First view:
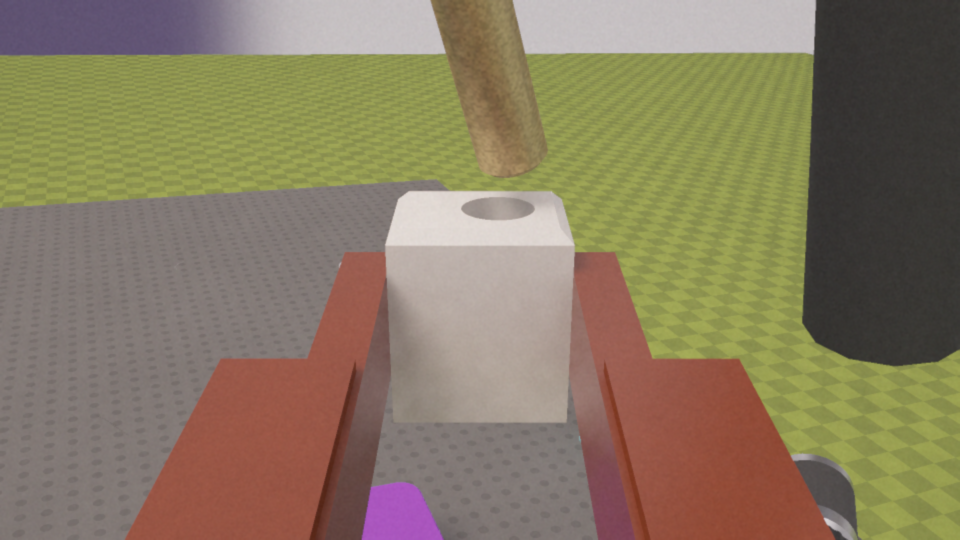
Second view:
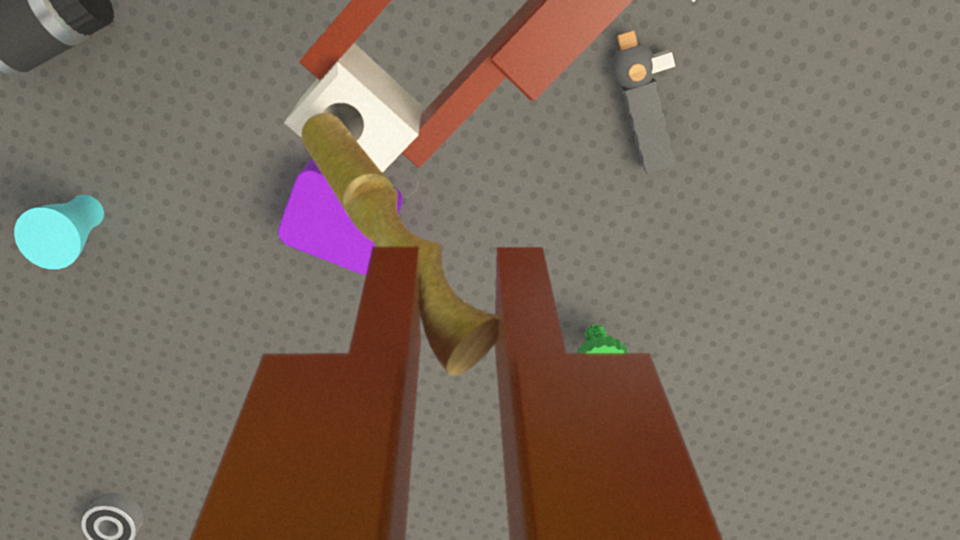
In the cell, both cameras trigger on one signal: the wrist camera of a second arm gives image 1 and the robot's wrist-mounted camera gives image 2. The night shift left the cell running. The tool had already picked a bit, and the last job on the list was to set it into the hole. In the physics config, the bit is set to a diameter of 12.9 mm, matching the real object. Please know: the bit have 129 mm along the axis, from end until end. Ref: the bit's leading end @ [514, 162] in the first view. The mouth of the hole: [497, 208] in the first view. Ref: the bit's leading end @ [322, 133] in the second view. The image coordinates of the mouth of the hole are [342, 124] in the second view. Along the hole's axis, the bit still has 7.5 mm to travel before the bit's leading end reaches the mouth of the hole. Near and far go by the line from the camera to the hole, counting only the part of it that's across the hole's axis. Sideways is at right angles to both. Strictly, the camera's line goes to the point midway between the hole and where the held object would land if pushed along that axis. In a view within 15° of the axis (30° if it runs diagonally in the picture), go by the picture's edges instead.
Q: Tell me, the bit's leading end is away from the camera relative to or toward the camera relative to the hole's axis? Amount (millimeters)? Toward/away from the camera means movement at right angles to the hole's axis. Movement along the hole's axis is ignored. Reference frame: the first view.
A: Away, 3.9 mm

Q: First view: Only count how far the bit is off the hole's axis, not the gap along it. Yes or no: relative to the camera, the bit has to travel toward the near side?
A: Yes

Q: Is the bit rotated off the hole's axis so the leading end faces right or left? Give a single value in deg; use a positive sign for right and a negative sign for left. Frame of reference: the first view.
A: 14

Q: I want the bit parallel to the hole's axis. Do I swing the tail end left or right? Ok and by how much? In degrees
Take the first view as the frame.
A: Right, 14°

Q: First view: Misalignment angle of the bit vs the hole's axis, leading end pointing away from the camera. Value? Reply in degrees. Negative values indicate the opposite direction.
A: 14

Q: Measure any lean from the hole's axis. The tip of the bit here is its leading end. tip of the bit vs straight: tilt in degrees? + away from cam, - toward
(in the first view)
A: +14°

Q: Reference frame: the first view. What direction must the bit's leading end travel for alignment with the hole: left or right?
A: Left

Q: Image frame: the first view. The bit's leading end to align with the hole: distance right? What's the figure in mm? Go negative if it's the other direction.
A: -3.0
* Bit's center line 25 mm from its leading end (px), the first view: [480, 34]
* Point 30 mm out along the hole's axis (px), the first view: [499, 39]
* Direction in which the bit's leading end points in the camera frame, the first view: [0.25, 0.78, 0.57]
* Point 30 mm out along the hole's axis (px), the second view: [328, 154]
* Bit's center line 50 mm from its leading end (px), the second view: [363, 190]
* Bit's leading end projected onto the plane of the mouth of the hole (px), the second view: [326, 126]
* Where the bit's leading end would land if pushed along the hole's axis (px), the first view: [514, 201]
